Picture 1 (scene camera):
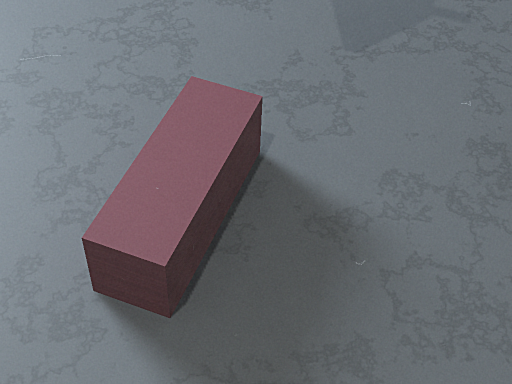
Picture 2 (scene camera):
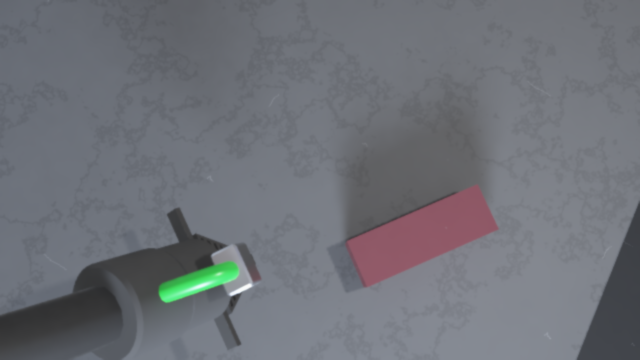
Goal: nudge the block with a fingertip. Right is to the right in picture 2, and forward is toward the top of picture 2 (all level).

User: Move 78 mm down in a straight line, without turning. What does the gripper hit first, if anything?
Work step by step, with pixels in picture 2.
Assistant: Path of the gripper's tip: (250, 261) to (257, 264)
Height above the table: 74 mm to -3 mm
After 73 mm, a finger hits the table at (253, 265).
Answer: The table
